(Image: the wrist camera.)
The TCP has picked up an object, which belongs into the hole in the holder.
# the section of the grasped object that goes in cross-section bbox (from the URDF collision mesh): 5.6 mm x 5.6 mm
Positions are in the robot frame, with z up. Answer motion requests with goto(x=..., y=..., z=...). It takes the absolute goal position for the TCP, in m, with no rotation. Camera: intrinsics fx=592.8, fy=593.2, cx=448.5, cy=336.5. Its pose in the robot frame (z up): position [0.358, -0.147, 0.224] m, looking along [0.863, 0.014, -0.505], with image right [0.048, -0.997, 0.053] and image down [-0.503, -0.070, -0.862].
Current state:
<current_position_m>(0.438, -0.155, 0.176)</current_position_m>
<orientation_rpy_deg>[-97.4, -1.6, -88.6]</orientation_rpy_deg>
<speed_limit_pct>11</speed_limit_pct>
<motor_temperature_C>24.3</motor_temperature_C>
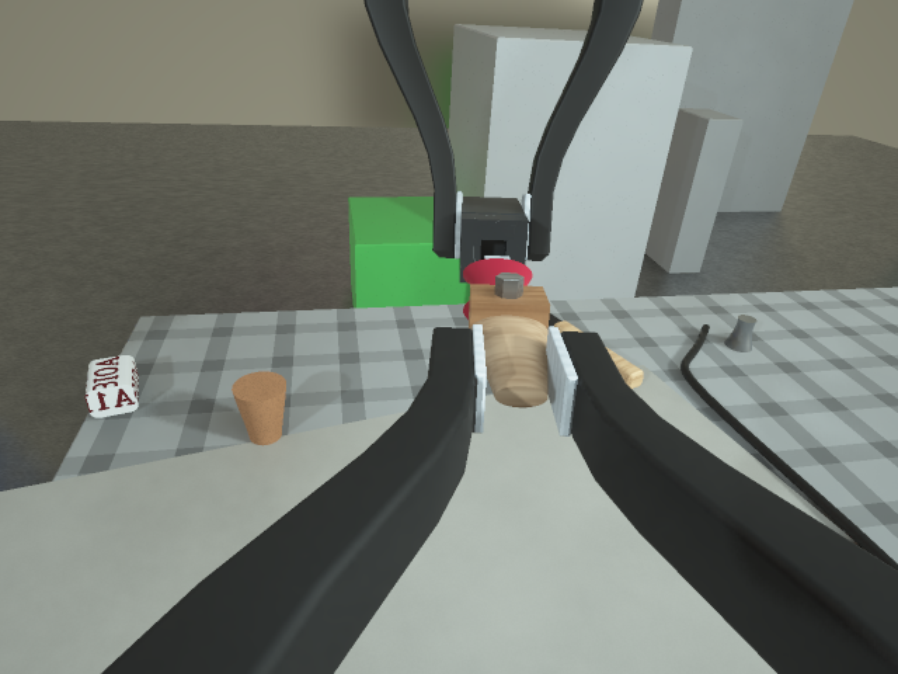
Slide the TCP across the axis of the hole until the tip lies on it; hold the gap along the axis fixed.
goto(x=0.438, y=-0.155, z=0.176)
